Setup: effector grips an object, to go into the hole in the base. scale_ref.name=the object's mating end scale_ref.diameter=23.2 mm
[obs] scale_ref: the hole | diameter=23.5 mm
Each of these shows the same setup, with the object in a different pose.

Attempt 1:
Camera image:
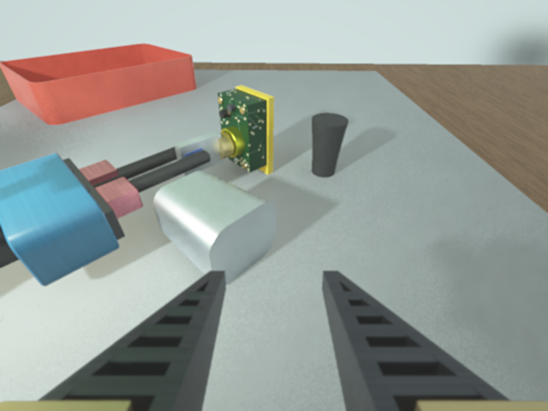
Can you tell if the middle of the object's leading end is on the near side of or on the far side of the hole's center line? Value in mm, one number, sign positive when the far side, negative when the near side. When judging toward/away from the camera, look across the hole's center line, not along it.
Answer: 0.0
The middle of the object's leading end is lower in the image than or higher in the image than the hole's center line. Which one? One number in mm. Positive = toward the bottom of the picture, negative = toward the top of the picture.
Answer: 0.0
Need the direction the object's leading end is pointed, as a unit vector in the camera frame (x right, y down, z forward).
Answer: [0.74, -0.40, 0.54]

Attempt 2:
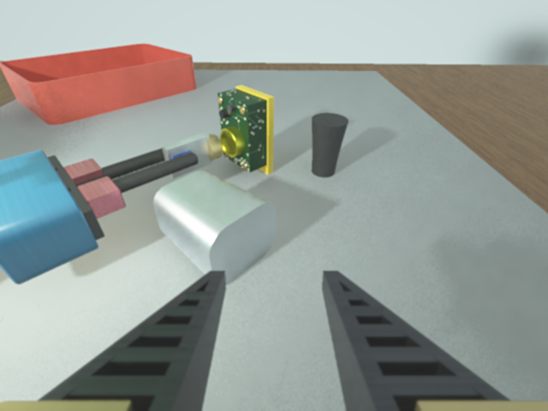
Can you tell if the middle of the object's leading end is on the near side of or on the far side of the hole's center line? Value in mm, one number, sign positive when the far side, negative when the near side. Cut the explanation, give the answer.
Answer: 4.8
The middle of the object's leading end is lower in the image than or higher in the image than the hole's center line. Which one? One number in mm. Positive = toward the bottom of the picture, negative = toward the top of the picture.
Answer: -2.1
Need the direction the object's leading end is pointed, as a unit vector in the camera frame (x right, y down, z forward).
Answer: [0.74, -0.41, 0.53]

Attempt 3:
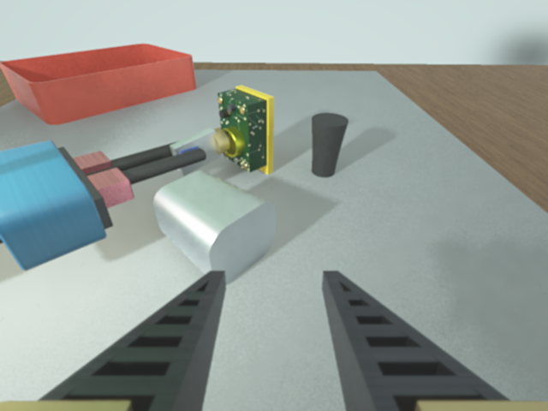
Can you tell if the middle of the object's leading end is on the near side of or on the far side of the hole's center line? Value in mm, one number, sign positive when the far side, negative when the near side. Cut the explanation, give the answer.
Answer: 0.9
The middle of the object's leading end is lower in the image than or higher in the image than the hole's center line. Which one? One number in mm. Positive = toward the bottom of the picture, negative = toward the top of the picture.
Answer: -5.8
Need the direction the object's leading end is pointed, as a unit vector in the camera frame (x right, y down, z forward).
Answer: [0.73, -0.50, 0.46]

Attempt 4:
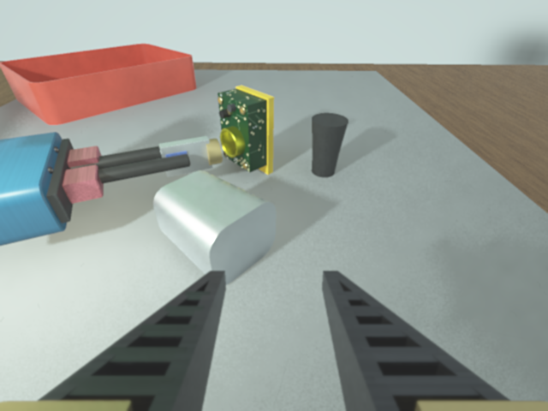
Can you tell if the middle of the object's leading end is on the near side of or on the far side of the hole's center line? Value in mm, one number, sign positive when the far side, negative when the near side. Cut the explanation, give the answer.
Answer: -5.0
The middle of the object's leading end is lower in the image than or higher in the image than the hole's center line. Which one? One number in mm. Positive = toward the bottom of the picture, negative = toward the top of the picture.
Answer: 3.1
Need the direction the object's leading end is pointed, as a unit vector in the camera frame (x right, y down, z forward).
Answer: [0.91, -0.24, 0.33]
